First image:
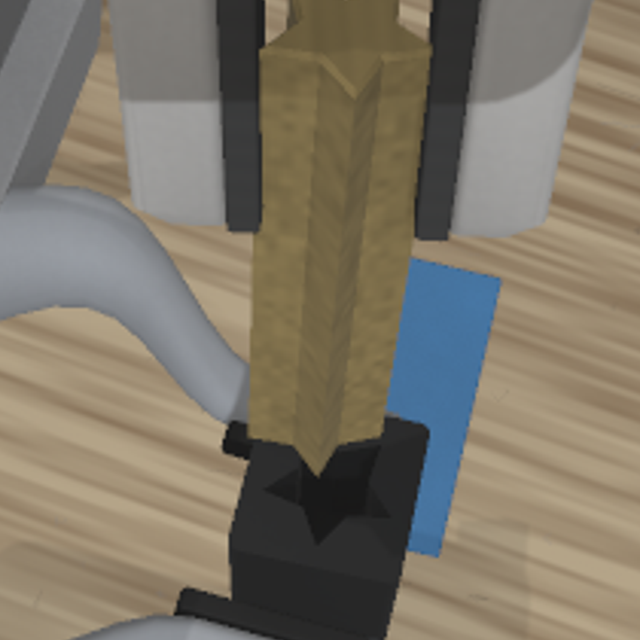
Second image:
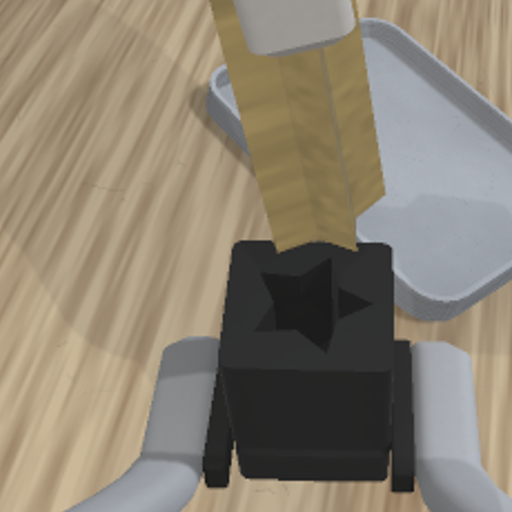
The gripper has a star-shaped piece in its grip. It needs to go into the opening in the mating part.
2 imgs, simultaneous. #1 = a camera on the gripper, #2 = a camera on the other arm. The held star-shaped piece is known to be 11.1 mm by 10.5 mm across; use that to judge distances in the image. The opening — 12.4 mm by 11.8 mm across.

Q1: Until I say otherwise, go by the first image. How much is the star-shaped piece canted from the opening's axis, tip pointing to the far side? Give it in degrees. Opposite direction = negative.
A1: -7.2
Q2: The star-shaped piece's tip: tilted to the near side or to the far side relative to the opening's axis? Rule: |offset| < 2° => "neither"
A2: Near side
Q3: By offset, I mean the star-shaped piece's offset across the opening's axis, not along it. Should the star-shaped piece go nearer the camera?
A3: No
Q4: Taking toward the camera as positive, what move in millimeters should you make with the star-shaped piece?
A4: -1.6 mm
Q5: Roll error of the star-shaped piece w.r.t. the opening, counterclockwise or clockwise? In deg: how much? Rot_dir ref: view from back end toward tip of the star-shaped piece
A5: Counterclockwise, 14.7°
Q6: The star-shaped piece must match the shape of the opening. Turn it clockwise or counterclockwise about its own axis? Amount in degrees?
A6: Clockwise, 14.7°
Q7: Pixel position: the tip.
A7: [313, 421]
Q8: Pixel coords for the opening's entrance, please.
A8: [331, 484]
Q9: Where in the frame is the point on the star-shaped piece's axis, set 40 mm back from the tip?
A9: [348, 36]
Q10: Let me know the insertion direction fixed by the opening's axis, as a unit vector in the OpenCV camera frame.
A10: [-0.03, 0.47, 0.88]
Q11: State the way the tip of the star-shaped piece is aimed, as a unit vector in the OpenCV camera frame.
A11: [-0.05, 0.57, 0.82]
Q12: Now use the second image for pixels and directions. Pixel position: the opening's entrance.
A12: [308, 302]
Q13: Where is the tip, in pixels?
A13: [322, 213]
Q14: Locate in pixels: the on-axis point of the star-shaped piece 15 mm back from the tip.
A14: [294, 85]
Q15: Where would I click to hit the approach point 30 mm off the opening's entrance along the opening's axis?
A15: [297, 72]
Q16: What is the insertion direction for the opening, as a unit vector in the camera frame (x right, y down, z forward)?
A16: [-0.01, 0.78, 0.62]
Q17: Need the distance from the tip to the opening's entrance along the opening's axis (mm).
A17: 15.4 mm
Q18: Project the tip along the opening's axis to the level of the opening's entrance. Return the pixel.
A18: [326, 317]
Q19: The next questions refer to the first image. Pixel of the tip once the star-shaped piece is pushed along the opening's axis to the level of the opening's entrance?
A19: [308, 497]
